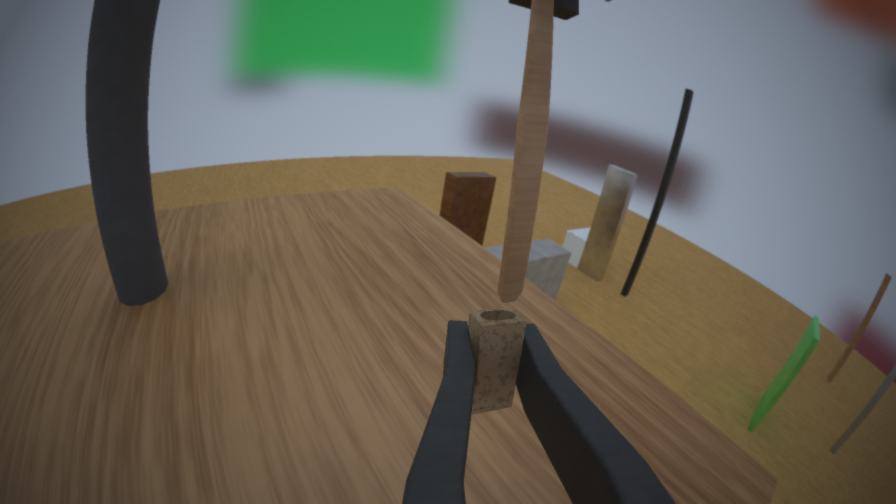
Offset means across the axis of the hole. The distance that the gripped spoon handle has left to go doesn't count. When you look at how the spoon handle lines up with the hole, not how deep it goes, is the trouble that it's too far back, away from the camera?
Yes
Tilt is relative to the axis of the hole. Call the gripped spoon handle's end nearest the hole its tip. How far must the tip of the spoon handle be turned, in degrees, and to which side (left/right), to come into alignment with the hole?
2 degrees, right
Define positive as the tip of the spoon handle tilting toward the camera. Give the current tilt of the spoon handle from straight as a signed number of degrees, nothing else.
-15
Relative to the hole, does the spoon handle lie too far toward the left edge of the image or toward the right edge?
It lies too far toward the right edge.
